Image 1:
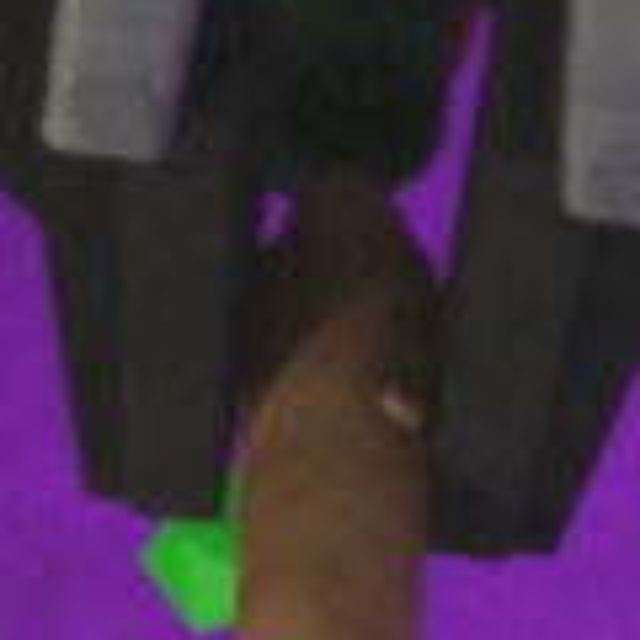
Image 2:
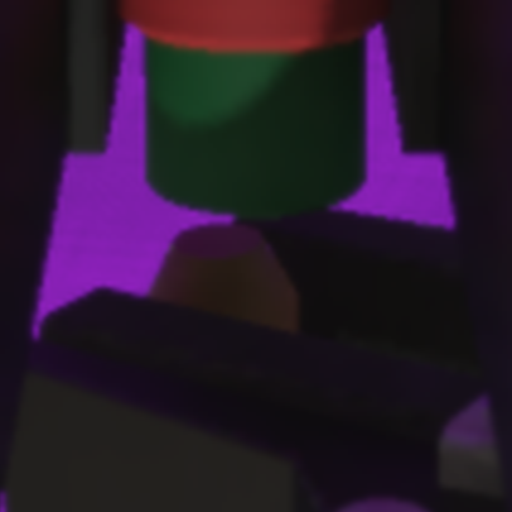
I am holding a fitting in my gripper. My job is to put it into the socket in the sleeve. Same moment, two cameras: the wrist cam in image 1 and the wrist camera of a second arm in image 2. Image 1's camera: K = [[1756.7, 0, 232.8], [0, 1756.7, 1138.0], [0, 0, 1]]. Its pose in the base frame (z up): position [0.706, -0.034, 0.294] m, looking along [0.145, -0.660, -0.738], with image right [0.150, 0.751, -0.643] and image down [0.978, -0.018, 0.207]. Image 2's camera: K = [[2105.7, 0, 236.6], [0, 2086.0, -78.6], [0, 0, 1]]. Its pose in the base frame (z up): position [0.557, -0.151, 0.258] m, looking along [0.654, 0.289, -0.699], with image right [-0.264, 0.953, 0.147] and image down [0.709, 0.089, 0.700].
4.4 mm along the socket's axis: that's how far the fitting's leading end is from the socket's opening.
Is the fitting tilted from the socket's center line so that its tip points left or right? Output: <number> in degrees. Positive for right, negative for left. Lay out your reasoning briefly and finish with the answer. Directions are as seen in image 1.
Tip at [347, 202]
30 mm back along its center line: [332, 521]
If it were straight, that would be at [304, 519]
The difference has a component of 28.2 px right
At about 14.95 px/mm, that's 28.2 / 14.95 = 1.9 mm
Its tail end leans asin(1.9 / 30) = 4° that way, so its tip points left
Final answer: -4
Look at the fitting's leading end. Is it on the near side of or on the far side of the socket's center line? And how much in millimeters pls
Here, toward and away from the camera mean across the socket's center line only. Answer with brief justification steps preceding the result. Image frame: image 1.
Image 1: tip at [347, 202], socket at [353, 121]
Image 2: tip at [217, 240], socket at [255, 183]
Let g be the gap along the axis, d the offset away from image 1's camera, and s the offset to the right in image 1
s ≈ 0.3 mm
In image 1 it looks 5.1 mm out along the axis: 0.6 g + 0.8 d = 5.1
In image 2 it looks 3.6 mm out along the axis: 0.95 g - 0.17 d - 0.27 s = 3.6
Solving: g = 4.4 mm, d = 3.1 mm
Final answer: Far side, 3.1 mm
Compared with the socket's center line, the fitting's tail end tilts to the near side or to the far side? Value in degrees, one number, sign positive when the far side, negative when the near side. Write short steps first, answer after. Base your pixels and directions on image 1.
If it were straight, the fitting would be seen about 39° from end-on
It's seen about 39° from end-on
Its tail end leans 39 - 39 = 0°
Final answer: 0
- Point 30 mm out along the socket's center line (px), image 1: [311, 434]
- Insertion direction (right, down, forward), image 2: [-0.01, -0.98, -0.19]
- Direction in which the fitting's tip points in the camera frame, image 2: [-0.04, -0.97, -0.24]
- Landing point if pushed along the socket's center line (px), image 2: [216, 173]
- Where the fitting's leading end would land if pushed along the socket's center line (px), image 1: [352, 160]
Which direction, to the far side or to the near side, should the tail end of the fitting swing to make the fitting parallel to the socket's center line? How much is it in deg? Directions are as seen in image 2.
Near side, 3 degrees
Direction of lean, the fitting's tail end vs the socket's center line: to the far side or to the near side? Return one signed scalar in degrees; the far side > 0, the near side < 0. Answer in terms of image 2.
3
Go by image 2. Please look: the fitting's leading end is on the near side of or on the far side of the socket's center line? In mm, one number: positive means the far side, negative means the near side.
1.9
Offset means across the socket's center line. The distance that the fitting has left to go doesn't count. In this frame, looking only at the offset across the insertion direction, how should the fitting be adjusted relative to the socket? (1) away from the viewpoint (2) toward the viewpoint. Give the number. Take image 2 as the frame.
2
